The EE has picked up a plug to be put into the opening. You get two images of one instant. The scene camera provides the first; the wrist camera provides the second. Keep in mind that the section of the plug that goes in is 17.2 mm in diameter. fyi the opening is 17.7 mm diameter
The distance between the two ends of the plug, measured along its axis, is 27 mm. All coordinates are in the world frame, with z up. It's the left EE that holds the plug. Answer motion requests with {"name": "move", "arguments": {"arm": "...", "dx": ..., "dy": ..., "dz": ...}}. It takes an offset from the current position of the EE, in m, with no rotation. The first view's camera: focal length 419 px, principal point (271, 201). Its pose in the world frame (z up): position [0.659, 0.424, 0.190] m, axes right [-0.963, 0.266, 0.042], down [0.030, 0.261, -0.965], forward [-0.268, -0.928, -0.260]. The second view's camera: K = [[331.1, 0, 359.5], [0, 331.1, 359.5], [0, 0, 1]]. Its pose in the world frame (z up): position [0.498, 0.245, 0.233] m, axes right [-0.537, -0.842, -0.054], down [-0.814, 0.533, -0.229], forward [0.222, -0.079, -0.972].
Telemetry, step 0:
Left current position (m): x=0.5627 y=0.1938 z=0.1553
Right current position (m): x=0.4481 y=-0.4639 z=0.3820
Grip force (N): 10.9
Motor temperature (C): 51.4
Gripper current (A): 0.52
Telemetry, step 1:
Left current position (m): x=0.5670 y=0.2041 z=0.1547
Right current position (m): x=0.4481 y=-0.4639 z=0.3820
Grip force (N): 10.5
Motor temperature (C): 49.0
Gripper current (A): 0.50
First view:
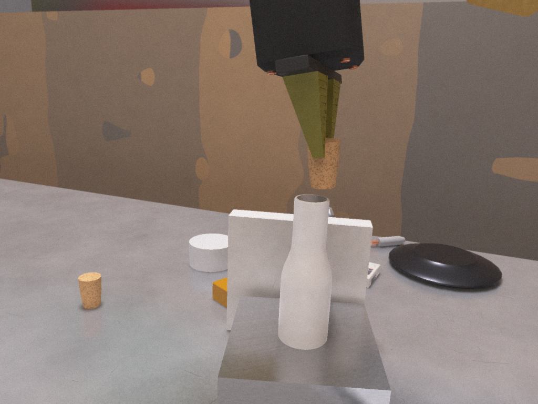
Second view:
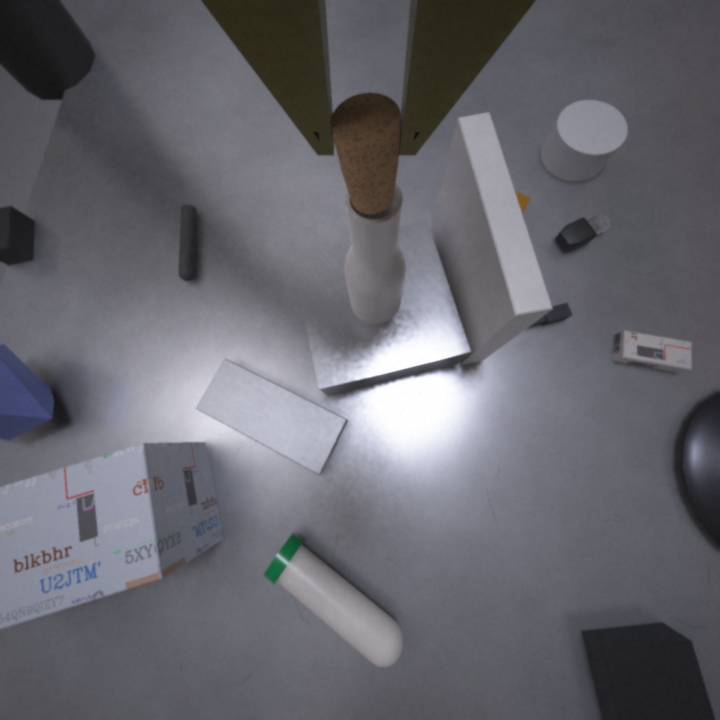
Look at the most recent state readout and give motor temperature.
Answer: 49.0 C
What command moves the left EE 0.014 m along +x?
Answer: {"name": "move", "arguments": {"arm": "left", "dx": 0.0140, "dy": 0.0000, "dz": 0.0000}}
